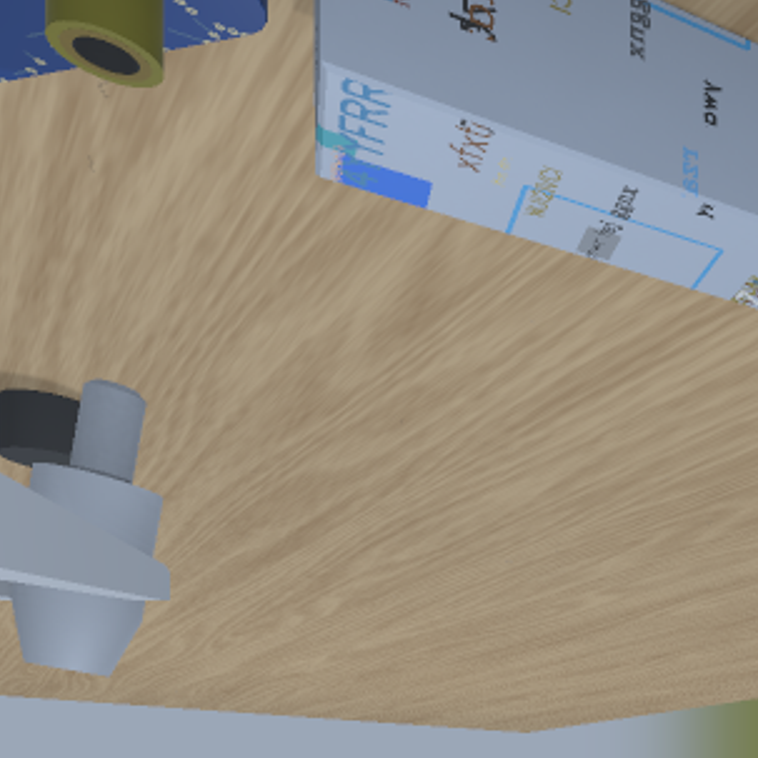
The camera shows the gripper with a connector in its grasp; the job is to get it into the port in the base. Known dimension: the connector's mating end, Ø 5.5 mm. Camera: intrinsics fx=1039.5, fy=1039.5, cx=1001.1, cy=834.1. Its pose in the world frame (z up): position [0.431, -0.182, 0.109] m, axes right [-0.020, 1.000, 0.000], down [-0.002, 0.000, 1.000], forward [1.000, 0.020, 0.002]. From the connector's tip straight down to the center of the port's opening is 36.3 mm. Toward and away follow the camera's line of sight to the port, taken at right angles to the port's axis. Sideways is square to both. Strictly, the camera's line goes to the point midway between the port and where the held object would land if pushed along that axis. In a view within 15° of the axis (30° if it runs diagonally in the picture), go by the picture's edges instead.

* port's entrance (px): [106, 55]
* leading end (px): [116, 386]
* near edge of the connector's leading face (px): [116, 383]
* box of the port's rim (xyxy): [71, 36, 139, 74]
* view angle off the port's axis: 60°
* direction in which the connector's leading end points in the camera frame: [0.18, -0.98, -0.01]
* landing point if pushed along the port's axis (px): [116, 67]

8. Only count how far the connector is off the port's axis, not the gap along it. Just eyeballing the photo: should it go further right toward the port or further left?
It should go further left.

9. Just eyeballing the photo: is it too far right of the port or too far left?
It's too far right.

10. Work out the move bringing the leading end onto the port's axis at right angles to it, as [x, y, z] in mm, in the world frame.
[-1.8, 0.4, 0.0]

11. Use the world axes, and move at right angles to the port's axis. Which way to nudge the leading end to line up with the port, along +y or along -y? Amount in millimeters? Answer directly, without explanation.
0 mm

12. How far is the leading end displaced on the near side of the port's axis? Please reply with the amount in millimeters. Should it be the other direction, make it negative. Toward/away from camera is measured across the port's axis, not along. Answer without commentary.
-2

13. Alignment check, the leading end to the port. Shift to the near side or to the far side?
near side

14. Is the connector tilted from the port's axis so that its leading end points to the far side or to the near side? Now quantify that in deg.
7° to the near side

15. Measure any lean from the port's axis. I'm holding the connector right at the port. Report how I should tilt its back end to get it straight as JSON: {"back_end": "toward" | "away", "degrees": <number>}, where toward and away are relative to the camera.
{"back_end": "toward", "degrees": 7}

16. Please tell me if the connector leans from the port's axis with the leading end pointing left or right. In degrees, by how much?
8° right

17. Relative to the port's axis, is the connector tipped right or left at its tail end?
left
